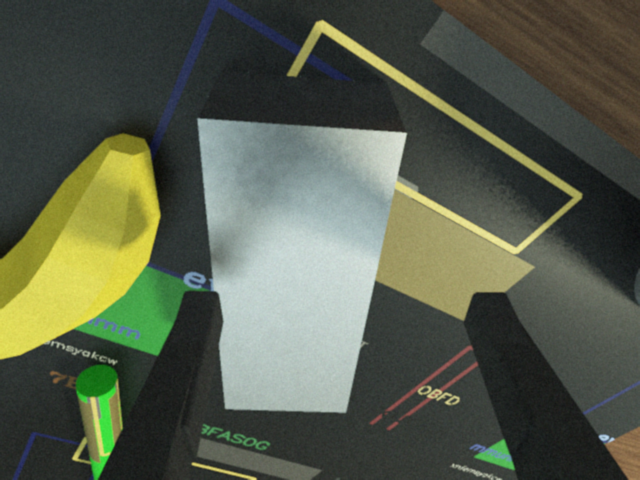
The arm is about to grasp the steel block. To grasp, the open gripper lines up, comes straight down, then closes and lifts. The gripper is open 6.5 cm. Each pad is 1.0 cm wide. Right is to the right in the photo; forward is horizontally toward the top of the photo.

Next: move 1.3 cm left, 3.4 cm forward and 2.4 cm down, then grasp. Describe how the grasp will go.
It swings in the fingers, since they grip too far from its center of mass.

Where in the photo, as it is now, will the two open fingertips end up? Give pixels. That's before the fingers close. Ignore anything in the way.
(166, 147) and (418, 150)

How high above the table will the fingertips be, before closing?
1.6 cm

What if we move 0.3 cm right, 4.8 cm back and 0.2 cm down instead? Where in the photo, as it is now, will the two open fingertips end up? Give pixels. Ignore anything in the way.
(251, 400) and (444, 399)

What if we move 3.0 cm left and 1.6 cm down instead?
(125, 267) and (349, 268)

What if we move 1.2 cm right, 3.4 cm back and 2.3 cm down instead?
(280, 324) and (464, 325)

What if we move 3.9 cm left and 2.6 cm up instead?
(23, 398) and (324, 397)

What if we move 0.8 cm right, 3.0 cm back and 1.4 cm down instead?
(264, 337) and (460, 337)

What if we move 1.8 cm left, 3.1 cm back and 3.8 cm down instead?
(200, 288) and (374, 288)
